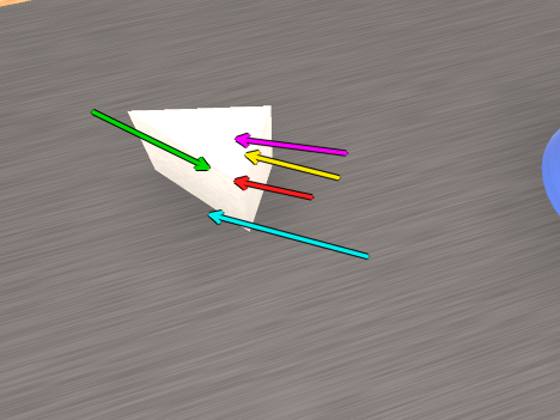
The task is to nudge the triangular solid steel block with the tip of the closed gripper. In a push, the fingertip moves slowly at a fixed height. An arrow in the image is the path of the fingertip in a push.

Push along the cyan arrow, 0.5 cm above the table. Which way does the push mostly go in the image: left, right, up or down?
left

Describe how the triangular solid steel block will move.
It slides, and turns clockwise by about 40° (seen from above).
